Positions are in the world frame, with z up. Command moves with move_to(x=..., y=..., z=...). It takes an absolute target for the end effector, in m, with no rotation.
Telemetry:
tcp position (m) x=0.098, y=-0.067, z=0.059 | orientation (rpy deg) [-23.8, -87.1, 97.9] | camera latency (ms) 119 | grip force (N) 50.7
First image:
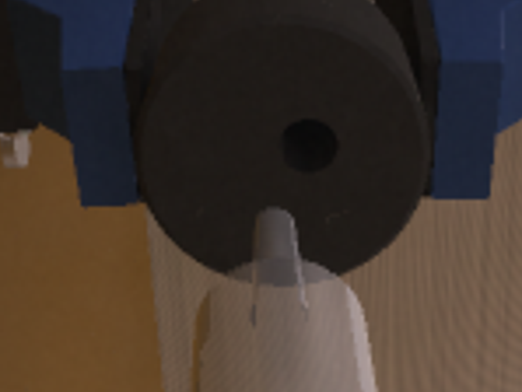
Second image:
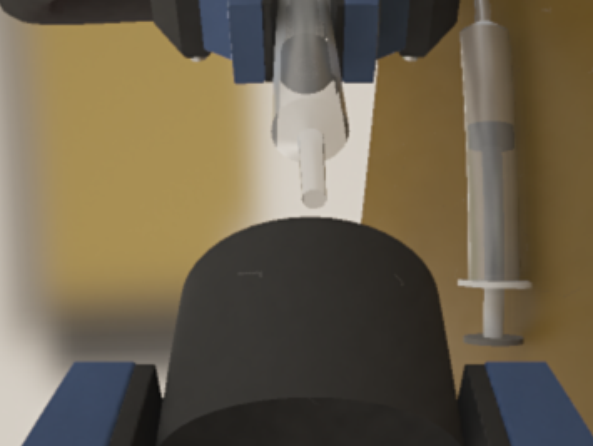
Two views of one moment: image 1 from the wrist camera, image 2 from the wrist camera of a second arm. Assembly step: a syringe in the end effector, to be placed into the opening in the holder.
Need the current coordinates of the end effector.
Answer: x=0.098, y=-0.067, z=0.059
